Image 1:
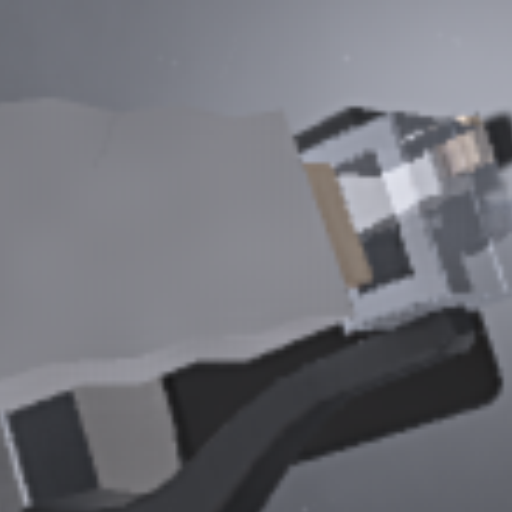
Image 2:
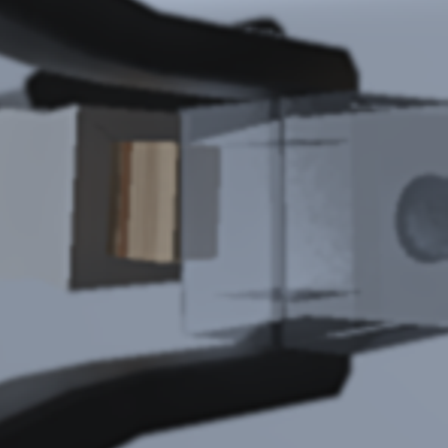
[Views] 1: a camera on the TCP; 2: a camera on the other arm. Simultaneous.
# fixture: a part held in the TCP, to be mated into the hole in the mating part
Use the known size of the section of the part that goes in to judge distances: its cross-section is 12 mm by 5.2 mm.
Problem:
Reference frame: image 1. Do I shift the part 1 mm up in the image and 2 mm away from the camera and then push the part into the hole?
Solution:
No. Tilt the part's rear end 3° up in the image, pivoting on its tip. Then make that move, and guide it straight in.
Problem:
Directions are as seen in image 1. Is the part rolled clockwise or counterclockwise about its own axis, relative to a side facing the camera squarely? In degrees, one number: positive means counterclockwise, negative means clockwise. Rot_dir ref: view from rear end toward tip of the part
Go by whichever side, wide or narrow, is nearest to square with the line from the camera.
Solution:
17
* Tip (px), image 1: (332, 230)
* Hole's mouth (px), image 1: (366, 222)
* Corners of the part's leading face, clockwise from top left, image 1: (293, 185), (332, 166), (372, 277), (331, 294)
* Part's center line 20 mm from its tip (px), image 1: (210, 240)
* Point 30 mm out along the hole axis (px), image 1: (193, 218)
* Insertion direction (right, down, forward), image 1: [0.58, 0.03, 0.82]
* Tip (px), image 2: (197, 202)
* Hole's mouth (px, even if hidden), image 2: (245, 219)
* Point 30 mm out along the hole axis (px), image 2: (81, 219)
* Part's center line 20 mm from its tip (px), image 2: (92, 195)
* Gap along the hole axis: 11 mm
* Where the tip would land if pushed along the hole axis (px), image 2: (262, 201)
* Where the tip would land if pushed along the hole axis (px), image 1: (385, 231)
